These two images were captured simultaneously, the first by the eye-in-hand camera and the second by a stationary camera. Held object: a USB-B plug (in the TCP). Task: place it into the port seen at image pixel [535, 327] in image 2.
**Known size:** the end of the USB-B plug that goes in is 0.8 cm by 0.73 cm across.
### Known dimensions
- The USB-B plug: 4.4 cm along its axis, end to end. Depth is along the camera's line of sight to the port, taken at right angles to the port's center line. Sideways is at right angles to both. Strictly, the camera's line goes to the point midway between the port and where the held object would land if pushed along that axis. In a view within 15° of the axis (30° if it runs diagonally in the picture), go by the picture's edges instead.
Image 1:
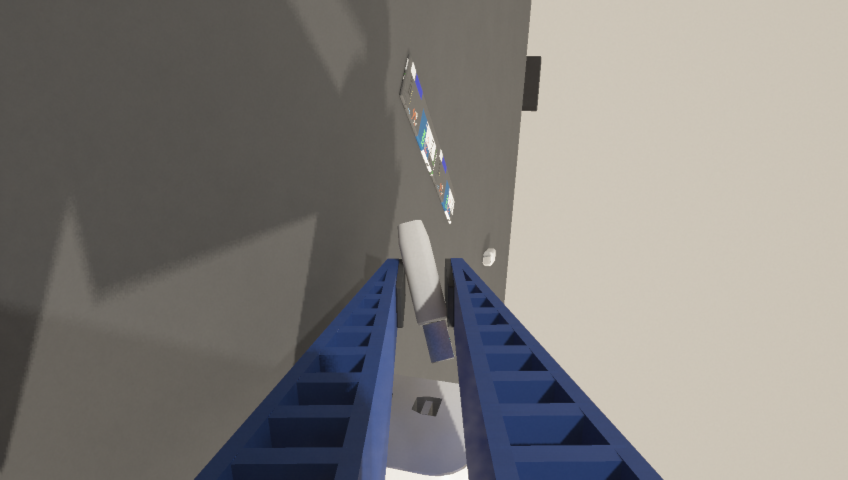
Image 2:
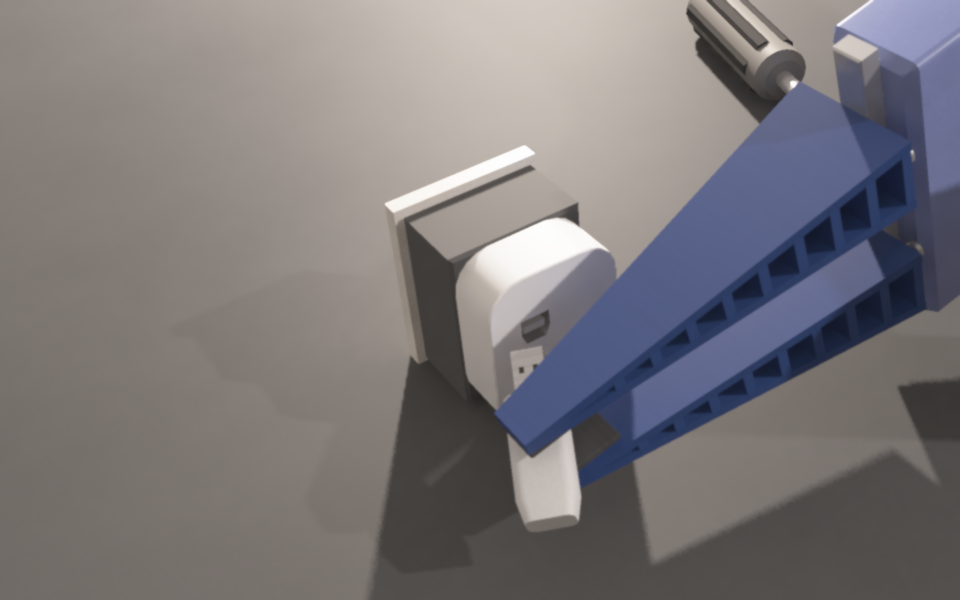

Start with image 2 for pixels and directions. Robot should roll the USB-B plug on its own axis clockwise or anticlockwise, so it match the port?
clockwise
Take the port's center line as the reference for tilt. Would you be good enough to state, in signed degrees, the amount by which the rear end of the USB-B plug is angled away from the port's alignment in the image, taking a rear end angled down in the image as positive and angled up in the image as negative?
+33°
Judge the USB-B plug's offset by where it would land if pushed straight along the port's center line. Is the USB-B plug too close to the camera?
Yes.
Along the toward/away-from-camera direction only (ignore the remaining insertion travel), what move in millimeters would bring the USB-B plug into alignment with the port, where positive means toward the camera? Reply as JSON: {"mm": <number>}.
{"mm": -7.1}
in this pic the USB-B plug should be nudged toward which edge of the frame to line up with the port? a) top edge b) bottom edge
a
